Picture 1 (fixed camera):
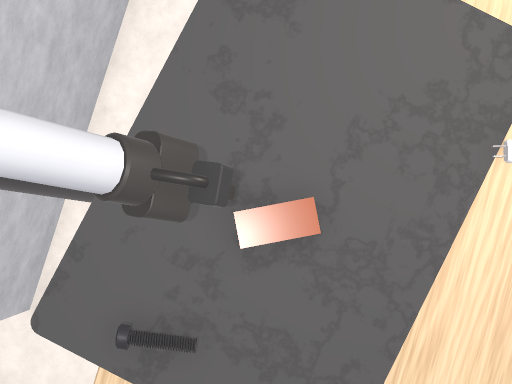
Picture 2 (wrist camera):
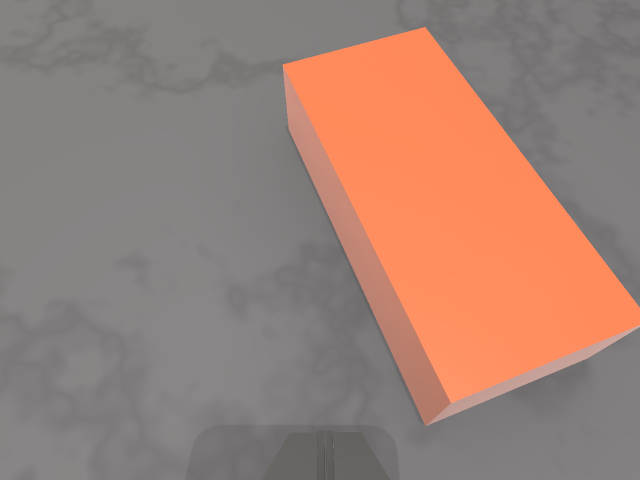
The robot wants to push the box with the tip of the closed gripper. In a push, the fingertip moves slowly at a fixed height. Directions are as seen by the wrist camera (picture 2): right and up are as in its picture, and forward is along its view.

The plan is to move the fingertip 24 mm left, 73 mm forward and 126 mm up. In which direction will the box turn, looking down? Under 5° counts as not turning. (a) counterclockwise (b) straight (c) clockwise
b
